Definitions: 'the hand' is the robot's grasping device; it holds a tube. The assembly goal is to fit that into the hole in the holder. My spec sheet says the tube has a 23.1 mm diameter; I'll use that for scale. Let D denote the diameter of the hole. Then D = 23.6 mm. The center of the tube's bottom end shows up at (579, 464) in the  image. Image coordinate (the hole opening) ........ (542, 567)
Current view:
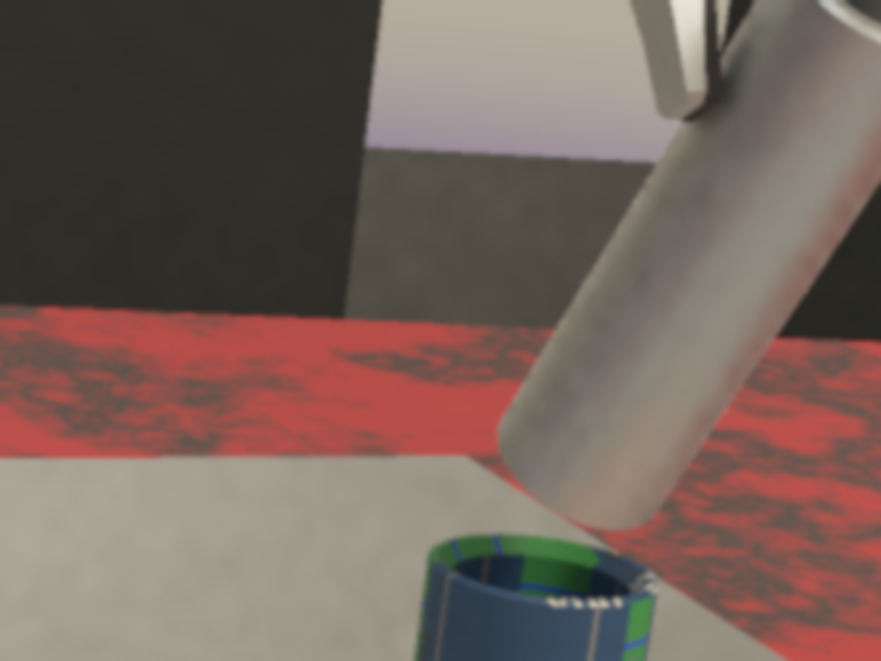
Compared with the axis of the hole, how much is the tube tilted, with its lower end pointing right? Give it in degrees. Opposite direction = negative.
-19
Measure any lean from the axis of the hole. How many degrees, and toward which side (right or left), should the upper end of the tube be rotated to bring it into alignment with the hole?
19° to the left
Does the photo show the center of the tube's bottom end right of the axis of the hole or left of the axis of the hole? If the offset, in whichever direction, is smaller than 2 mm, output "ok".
Right
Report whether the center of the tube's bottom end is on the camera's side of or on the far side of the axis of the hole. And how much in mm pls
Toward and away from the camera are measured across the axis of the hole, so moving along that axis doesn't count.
3.3 mm to the camera's side
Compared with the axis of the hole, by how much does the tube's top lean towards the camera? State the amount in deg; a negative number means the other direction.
23
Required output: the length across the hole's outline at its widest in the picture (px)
181
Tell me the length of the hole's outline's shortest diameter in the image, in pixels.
50
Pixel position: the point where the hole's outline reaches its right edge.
(633, 579)
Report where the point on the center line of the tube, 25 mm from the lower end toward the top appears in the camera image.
(670, 322)
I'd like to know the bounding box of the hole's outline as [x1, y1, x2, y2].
[453, 539, 632, 595]
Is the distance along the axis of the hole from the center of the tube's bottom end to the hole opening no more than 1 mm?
No
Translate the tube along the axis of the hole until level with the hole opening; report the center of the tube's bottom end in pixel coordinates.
(562, 576)
